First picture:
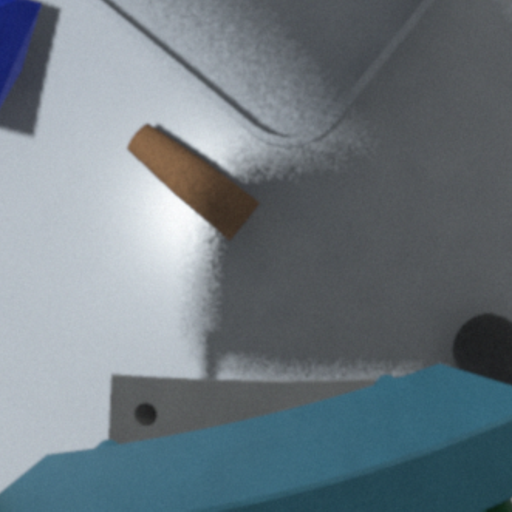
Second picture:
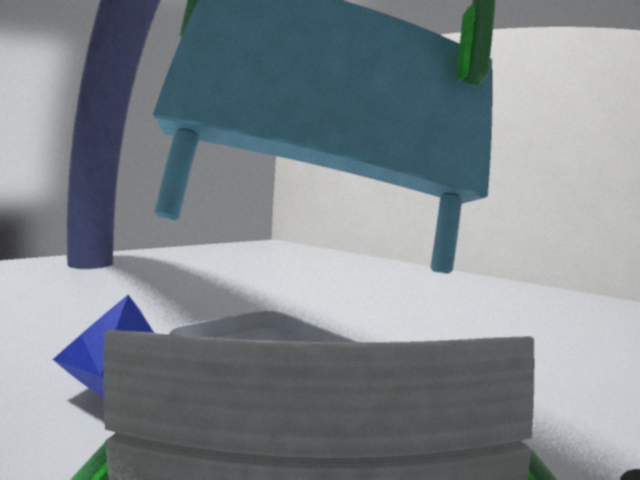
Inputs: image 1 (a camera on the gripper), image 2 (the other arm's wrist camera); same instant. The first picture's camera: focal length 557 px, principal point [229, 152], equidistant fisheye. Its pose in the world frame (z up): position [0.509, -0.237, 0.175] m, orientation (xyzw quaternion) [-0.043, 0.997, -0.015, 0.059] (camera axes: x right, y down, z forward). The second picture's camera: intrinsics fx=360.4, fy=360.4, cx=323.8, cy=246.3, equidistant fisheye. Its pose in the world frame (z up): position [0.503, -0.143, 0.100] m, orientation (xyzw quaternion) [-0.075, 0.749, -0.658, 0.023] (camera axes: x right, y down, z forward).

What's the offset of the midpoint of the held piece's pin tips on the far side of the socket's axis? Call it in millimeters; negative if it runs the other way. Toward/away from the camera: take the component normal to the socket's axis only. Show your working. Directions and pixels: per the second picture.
Leading end at [312, 247], socket at [317, 342]
Gap along the axis ≈ 14.4 mm
Pushed straight in, it lands at [310, 342]
Its miss has a component of 0.1 px further from the camera
Scale that way ≈ 0.15 px/mm
Offset = 0.1 / 0.15 = 0.7 mm
So: 0.7

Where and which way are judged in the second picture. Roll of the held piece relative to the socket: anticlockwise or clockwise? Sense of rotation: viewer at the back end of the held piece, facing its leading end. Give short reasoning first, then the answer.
Across its leading end, its midline runs from [154, 216] to [450, 274]
Matched to the socket, that would run from [166, 221] to [466, 275]
So it's rolled about 14° anticlockwise
So: anticlockwise

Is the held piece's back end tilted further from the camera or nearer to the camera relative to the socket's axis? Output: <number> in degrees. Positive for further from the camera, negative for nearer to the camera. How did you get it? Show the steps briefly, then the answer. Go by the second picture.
If it were straight, the held piece would be seen about 104° from end-on
It's seen about 94° from end-on
Its back end leans 104 - 94 = 10° nearer to the camera, so its leading end points further from the camera
So: -10

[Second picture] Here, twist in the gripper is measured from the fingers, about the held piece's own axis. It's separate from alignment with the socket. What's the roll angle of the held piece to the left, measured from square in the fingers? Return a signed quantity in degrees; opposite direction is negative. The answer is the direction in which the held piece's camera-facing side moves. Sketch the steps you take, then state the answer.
Across its leading end, its midline runs from [154, 216] to [450, 274]
Square in the fingers, that would run from [167, 221] to [467, 275]
So it's rolled about 15° to the right
So: -15

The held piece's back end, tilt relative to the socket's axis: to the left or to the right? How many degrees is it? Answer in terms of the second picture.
right, 9°

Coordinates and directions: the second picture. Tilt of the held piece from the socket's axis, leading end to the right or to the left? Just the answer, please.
left

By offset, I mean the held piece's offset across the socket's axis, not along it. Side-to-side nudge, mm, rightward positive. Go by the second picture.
1.0 mm

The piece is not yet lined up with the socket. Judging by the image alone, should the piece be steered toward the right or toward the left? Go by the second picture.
Toward the right
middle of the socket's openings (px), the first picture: [264, 420]
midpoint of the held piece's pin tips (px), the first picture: [247, 423]
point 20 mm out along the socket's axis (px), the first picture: [249, 428]
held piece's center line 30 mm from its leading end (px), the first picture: [254, 486]
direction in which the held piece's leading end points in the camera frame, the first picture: [0.01, 0.24, 0.97]
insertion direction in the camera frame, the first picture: [0.18, 0.40, 0.90]
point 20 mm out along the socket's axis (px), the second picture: [319, 212]
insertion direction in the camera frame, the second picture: [-0.01, 0.97, -0.24]
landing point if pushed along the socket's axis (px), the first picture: [259, 418]

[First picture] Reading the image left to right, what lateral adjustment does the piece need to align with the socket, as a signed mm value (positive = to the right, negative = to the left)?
+1.0 mm

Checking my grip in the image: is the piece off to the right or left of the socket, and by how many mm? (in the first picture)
Left, 1.0 mm
